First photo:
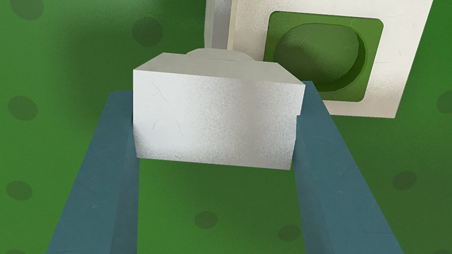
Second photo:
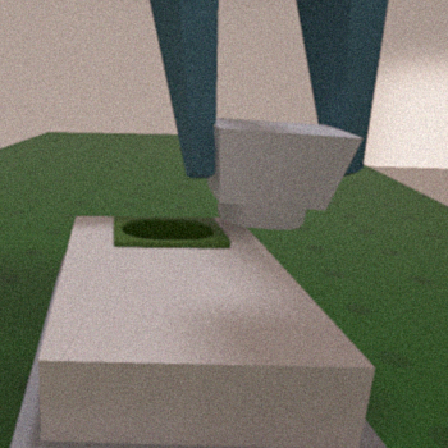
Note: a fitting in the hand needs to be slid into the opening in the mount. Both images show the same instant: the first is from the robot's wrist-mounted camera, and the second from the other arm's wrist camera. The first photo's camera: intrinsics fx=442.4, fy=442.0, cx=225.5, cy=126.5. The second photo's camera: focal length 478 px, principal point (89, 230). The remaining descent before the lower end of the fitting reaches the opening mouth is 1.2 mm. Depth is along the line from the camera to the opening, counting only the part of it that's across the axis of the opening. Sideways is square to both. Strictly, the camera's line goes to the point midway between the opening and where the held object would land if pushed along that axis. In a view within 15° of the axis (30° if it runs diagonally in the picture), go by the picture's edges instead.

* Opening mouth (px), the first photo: (319, 60)
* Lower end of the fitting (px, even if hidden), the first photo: (218, 79)
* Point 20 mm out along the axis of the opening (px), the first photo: (340, 92)
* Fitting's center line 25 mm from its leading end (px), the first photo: (216, 119)
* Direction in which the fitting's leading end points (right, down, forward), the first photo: [0.00, -0.45, 0.89]
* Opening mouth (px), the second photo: (167, 228)
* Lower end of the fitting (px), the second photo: (258, 218)
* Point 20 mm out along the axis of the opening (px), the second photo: (170, 158)
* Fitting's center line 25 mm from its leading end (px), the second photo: (276, 133)
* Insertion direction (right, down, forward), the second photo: [0.00, 0.95, 0.30]
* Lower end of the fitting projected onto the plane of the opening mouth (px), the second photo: (258, 222)
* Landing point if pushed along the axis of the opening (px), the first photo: (218, 78)
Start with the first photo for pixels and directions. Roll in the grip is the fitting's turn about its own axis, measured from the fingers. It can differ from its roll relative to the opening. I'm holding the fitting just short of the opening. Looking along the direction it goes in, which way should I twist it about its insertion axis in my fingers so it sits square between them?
Counterclockwise
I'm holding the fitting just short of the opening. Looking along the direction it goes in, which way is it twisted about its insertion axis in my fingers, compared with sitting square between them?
Clockwise
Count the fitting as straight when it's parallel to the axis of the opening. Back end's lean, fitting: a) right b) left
b
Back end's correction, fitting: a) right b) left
a
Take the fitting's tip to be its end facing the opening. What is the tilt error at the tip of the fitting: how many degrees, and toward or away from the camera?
5° away from the camera
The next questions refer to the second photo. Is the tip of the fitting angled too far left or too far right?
Too far left
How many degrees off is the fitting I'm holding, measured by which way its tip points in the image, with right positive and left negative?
-5°
